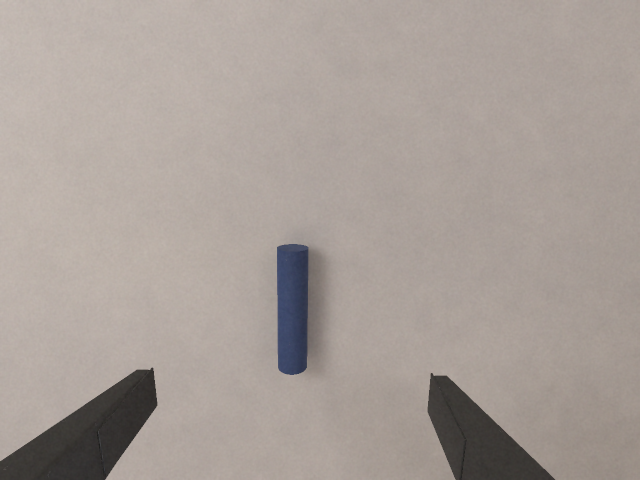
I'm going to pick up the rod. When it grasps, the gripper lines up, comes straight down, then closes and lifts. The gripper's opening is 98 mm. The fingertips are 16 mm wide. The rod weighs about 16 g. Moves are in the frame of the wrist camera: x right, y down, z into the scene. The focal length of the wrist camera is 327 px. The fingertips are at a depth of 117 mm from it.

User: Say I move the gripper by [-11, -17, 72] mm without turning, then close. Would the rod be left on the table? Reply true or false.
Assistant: false
